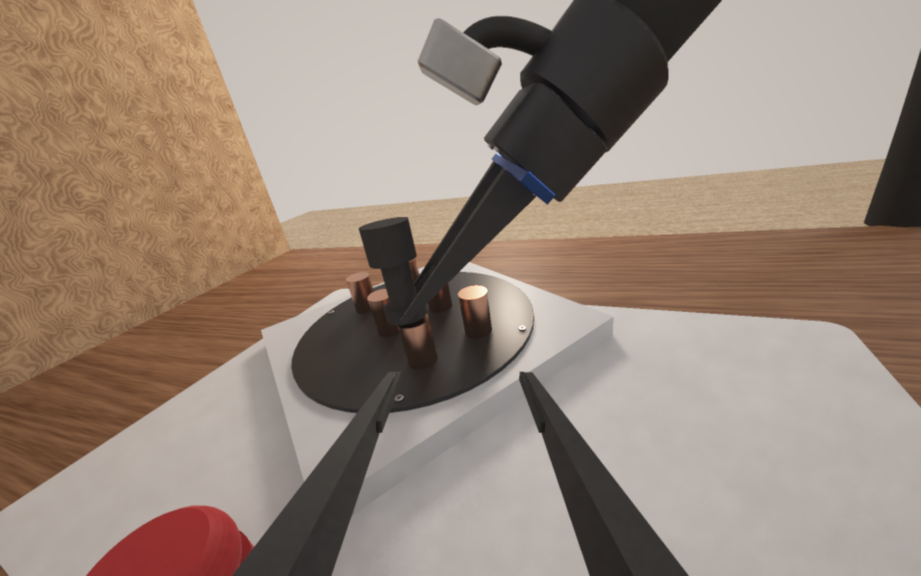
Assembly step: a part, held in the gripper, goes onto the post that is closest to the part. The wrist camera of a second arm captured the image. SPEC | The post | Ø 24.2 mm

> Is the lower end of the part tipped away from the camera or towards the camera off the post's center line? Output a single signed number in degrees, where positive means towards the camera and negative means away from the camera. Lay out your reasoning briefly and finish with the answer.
If it were straight, the part would be seen about 62° from end-on
It's seen about 66° from end-on
Its top leans 66 - 62 = 4° away from the camera, so its lower end points towards the camera
Final answer: 4
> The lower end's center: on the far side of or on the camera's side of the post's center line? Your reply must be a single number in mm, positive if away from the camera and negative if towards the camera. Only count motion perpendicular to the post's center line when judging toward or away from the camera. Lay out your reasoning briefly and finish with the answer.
Lower end at x=407, y=315, post at x=412, y=319
Gap along the axis ≈ 3.7 mm
Pushed straight on, it lands at x=408, y=319
Its miss has a component of 1.1 px away from the camera
Scale that way ≈ 0.63 px/mm
Offset = 1.1 / 0.63 = 1.7 mm
Final answer: 1.7
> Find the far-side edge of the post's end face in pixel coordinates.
x=410, y=312
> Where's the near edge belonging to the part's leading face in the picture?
x=409, y=323
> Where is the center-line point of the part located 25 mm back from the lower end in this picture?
x=399, y=285
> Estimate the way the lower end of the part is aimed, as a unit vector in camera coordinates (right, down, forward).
[0.17, 0.92, 0.36]
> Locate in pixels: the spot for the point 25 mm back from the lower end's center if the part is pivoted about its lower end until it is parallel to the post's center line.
x=399, y=286
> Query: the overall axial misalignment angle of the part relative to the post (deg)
4
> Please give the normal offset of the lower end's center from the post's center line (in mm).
3.6
